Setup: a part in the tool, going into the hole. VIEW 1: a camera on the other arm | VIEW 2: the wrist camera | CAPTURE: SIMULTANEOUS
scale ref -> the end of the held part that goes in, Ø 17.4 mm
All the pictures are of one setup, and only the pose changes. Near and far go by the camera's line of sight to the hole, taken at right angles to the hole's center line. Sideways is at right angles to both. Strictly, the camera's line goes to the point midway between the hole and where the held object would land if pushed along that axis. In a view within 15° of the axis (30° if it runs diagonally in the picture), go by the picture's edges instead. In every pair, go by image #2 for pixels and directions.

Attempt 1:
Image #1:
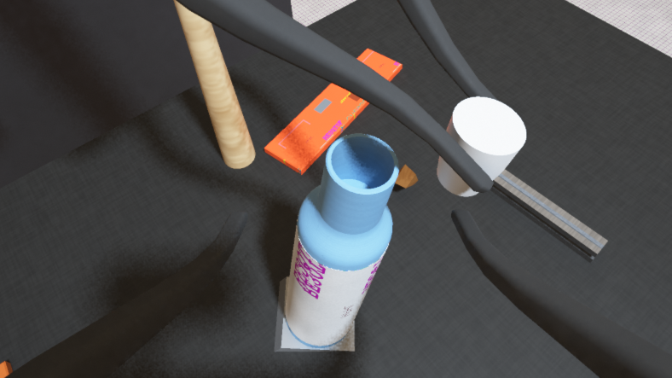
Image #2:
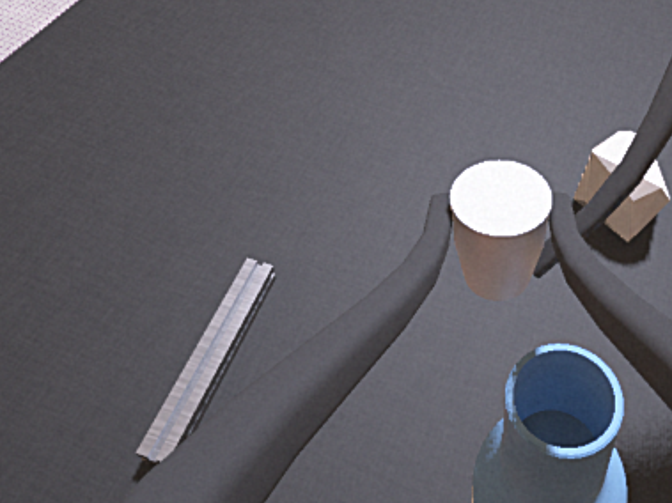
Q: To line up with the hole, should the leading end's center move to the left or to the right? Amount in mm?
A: Right, 14.9 mm
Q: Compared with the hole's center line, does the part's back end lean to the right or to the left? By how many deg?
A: 0 deg
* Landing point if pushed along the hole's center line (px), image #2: (497, 278)

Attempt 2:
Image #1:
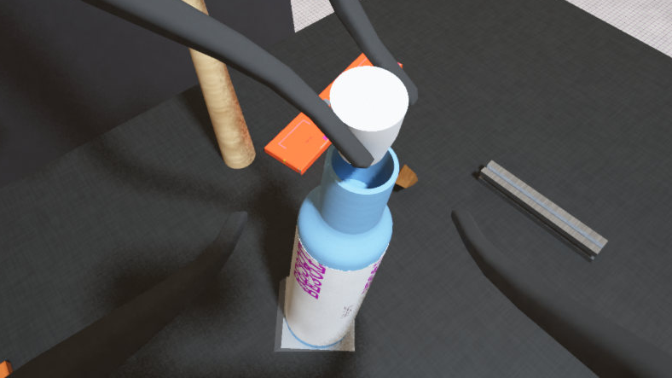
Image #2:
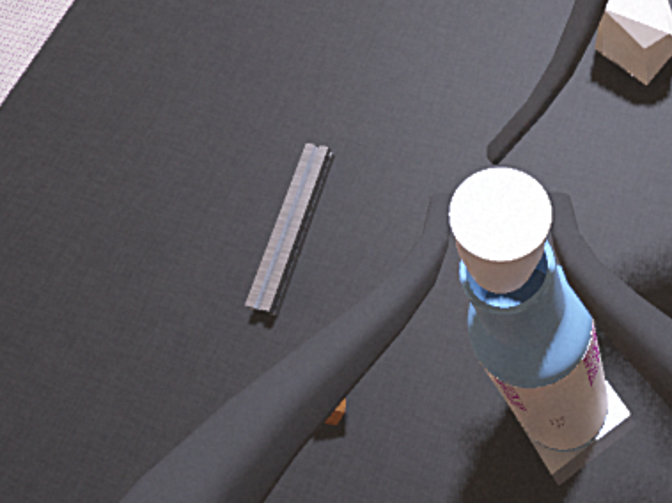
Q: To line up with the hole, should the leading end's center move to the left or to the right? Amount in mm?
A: Right, 0.7 mm
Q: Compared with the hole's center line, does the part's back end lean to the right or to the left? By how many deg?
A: Right, 9 deg
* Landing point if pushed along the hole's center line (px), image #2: (505, 273)
